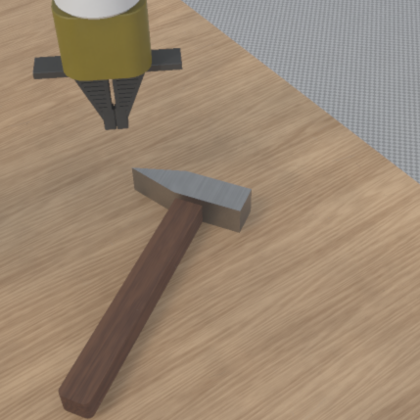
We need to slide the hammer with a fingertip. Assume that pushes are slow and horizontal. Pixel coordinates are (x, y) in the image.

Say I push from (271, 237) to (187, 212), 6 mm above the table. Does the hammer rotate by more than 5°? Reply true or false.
false
